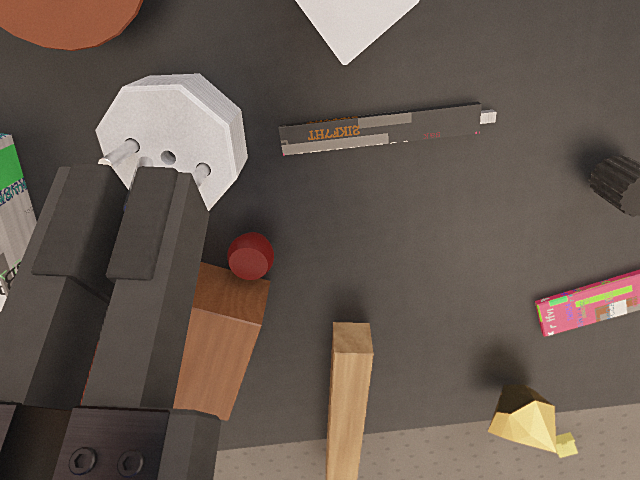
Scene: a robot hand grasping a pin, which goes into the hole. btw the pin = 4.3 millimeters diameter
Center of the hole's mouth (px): (168, 157)
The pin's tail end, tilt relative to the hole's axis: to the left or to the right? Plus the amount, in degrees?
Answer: Can't tell exactly from this view: somewhere between 12.0° left and 25.0° right. I'd look again from closer, or from another side.
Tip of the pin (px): (145, 162)
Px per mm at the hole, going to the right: 2.9
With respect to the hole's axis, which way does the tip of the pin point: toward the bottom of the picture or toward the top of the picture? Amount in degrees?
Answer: Can't tell exactly from this view: probably between 25.0° up and 12.0° down. I'd look again from closer, or from another side.
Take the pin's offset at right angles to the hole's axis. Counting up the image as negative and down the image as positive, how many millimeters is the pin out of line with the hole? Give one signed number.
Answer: -5.0 mm
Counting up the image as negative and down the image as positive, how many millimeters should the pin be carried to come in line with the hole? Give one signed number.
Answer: +5.0 mm
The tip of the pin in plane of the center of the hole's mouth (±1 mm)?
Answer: No
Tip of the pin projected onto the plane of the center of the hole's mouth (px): (167, 143)
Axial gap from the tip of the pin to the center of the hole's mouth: 18.7 mm
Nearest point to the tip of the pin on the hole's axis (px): (147, 178)
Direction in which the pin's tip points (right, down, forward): [-0.21, -0.59, 0.78]
